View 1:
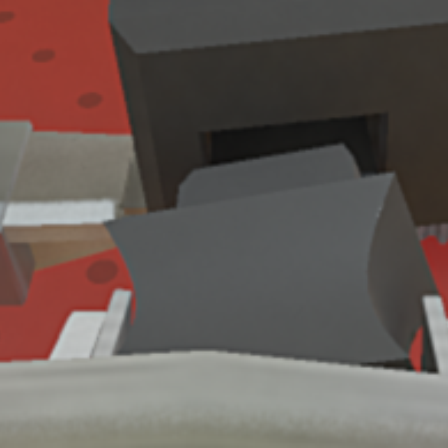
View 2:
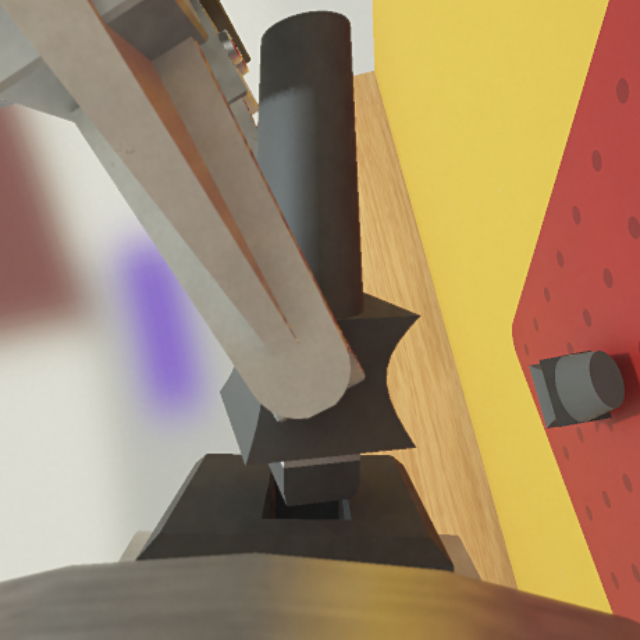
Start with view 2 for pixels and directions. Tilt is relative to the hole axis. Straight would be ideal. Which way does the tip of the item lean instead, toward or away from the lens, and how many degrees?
Away from the lens, 7°

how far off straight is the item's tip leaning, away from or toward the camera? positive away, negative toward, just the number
+7°

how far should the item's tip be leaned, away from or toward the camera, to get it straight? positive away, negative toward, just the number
-7°

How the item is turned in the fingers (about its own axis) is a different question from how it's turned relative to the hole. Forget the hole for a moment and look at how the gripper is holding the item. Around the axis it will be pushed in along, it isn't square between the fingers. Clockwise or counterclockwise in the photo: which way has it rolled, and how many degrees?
counterclockwise, 17 degrees

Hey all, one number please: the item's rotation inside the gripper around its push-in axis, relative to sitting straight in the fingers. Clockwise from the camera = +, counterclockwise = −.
-17°

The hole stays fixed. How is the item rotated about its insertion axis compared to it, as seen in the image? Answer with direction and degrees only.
counterclockwise 15 degrees

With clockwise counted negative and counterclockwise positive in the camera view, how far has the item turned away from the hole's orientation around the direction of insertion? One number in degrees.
+15°

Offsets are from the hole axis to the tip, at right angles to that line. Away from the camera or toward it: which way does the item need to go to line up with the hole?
away
